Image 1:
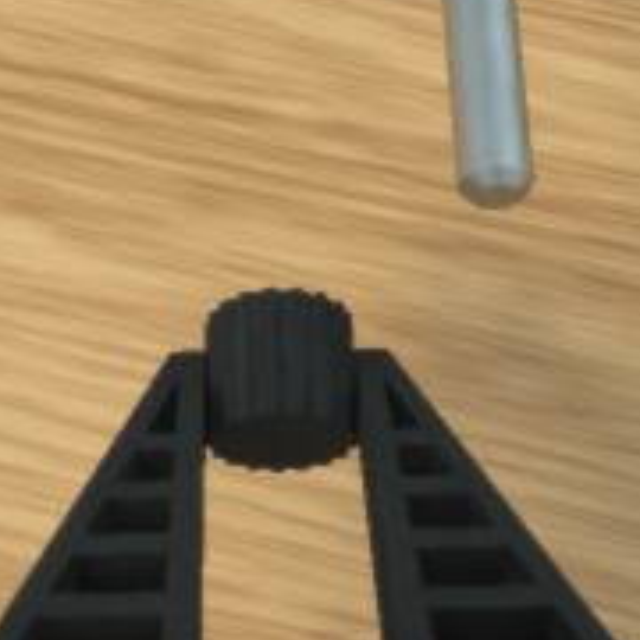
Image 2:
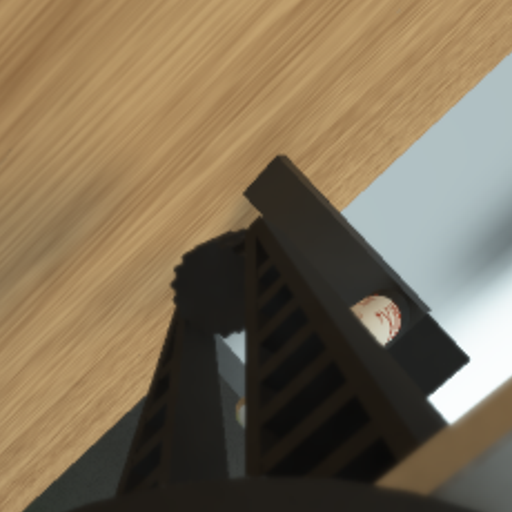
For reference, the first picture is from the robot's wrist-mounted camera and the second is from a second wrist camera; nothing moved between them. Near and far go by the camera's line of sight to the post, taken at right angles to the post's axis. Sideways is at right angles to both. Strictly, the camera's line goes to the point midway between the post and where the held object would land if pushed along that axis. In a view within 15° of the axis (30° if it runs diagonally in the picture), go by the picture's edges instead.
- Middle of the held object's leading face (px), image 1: (279, 323)
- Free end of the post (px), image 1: (496, 197)
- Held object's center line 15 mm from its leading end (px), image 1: (281, 438)
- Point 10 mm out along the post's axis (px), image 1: (504, 281)
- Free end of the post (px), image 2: (251, 416)
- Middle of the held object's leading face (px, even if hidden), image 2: (245, 272)
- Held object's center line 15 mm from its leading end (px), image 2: (216, 290)
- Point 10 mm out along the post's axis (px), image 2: (231, 431)
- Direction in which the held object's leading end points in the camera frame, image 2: [0.38, -0.22, 0.90]
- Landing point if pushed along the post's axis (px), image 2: (255, 269)
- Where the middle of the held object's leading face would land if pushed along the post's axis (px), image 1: (278, 285)
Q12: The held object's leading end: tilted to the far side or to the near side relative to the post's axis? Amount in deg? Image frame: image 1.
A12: Far side, 4°
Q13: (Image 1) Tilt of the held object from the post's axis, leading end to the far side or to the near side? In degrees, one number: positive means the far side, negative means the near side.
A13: 4
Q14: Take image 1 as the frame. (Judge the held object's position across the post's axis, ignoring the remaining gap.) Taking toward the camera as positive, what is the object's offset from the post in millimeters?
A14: -18.2 mm
